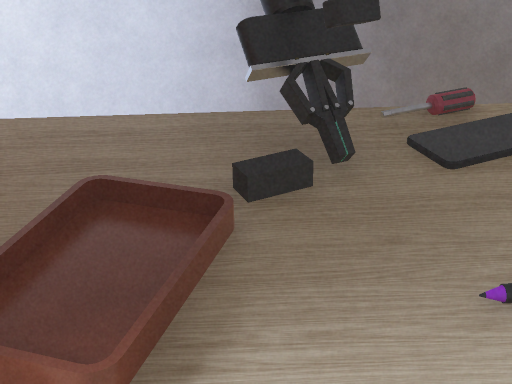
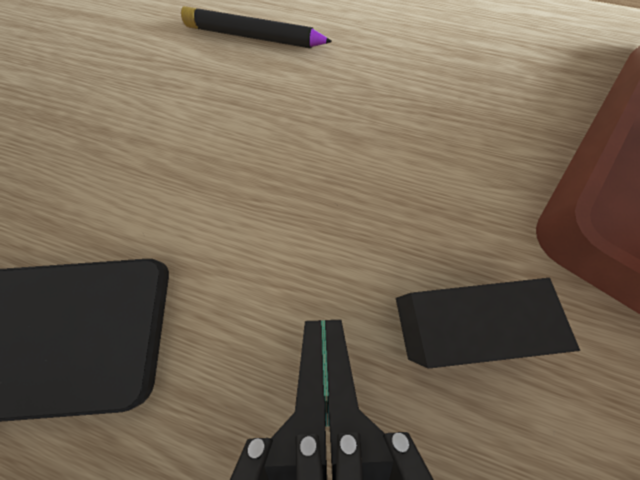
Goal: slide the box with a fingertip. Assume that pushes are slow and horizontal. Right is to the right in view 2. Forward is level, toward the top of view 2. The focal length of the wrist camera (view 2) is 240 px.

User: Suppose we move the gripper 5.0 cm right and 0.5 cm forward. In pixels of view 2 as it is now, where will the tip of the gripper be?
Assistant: (422, 325)

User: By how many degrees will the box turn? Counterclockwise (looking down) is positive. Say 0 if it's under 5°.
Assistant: 0

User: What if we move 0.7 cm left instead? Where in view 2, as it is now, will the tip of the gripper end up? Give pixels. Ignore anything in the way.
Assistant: (310, 335)

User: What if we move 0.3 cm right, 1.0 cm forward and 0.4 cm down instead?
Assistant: (329, 314)

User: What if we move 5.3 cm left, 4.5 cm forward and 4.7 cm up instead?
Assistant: (182, 215)
